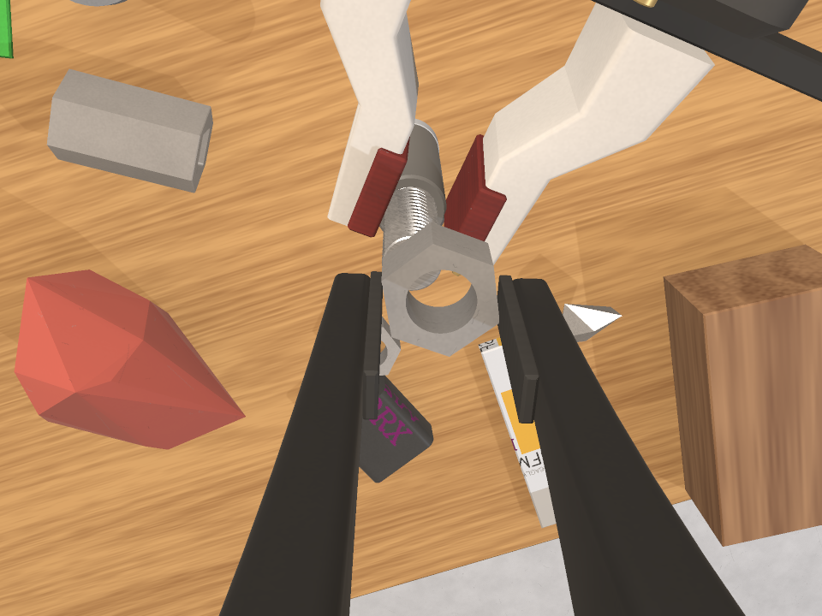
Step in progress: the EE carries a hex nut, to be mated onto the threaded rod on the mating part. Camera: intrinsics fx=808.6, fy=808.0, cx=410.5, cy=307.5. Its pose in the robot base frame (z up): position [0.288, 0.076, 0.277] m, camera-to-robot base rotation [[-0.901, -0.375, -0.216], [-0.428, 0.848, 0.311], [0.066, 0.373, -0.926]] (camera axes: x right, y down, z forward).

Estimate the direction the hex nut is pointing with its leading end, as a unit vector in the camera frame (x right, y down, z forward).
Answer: [-0.01, -0.46, 0.89]

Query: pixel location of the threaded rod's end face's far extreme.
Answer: [414, 291]

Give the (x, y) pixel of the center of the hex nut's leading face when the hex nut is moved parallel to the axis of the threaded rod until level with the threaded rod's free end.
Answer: [437, 262]

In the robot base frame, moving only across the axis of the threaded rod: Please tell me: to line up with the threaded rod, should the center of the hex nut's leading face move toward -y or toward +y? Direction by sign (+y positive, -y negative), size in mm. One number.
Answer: 2.5

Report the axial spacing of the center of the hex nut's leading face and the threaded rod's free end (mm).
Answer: 6.6

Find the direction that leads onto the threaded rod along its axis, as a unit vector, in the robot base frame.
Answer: [-0.01, -0.11, -0.99]

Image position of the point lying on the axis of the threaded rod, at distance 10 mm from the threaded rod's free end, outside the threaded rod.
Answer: [412, 287]

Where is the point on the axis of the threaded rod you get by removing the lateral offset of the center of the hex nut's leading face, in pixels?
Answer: [412, 279]

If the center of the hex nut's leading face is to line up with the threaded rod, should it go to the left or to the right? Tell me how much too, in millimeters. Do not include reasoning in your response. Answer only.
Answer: 4.9 mm left

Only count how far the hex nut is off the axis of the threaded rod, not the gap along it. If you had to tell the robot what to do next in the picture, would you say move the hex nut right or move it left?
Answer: I'd say move it left.

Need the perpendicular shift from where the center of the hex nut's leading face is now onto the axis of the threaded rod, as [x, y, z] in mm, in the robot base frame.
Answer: [4.2, 2.5, -0.3]

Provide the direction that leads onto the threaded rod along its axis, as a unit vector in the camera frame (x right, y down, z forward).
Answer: [-0.01, -0.46, 0.89]

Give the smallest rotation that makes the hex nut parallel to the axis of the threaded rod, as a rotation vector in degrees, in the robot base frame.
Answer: [0, 0, 0]

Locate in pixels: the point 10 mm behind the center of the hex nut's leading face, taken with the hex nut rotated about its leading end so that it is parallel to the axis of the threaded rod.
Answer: [441, 301]

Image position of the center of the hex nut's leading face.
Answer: [439, 277]

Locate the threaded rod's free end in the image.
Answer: [412, 264]

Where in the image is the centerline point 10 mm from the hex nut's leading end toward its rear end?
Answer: [441, 301]

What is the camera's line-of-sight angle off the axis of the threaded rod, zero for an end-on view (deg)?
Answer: 24.5

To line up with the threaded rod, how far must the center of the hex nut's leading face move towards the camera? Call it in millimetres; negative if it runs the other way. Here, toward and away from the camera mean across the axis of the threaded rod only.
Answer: -0.1

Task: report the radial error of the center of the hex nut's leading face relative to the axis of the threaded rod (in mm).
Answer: 4.9
